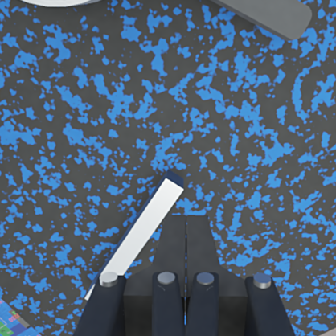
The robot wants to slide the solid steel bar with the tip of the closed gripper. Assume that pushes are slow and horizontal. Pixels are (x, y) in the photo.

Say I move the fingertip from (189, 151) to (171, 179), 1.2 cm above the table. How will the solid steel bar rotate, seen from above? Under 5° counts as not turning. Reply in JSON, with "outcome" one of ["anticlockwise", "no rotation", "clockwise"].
{"outcome": "no rotation"}

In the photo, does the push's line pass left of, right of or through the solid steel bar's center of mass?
Through it

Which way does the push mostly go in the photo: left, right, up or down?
down
